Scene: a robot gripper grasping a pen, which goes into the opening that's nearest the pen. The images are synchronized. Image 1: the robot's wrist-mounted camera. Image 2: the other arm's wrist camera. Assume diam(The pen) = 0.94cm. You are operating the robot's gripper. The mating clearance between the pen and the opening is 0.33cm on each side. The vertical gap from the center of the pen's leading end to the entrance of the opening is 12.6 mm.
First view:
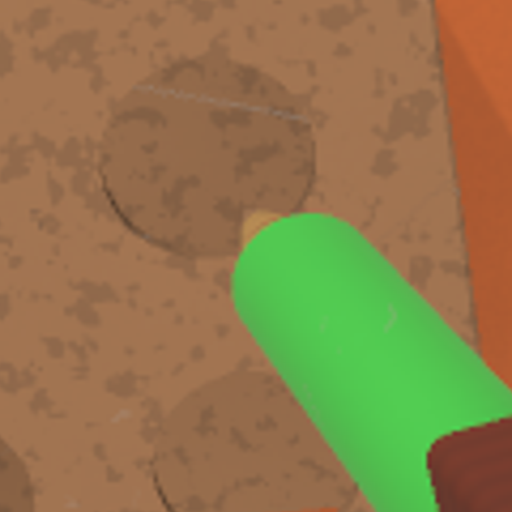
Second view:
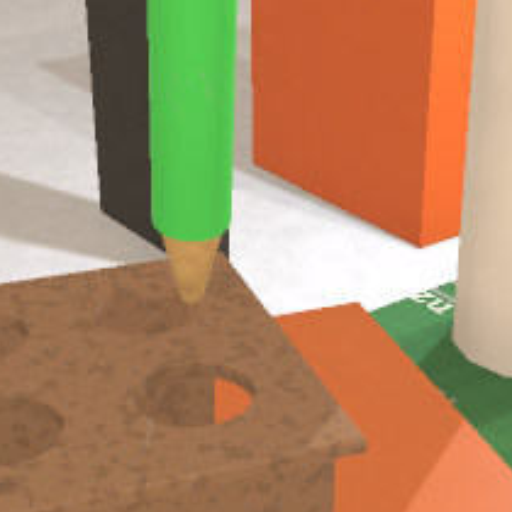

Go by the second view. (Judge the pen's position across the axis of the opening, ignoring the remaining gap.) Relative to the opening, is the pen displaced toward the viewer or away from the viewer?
Toward the viewer

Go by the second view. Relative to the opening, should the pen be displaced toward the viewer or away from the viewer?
Away from the viewer

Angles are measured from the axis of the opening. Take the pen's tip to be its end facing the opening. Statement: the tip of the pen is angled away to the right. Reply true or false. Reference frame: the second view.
false

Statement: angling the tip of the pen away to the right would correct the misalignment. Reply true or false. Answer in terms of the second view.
true

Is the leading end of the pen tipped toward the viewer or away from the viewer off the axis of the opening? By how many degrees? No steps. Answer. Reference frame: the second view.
Away, 11 degrees

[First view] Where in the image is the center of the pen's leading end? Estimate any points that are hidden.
(249, 214)

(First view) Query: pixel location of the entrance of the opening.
(206, 159)

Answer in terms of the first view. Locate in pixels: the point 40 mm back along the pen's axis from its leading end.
(421, 424)

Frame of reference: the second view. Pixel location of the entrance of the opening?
(194, 393)

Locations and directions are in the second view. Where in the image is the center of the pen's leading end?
(191, 320)

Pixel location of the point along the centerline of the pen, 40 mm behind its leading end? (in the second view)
(192, 28)

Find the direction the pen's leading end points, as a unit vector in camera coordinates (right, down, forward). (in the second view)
[-0.08, 0.78, 0.62]

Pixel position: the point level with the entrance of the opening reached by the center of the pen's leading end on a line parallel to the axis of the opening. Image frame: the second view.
(194, 404)

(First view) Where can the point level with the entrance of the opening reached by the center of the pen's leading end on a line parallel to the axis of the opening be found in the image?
(242, 164)
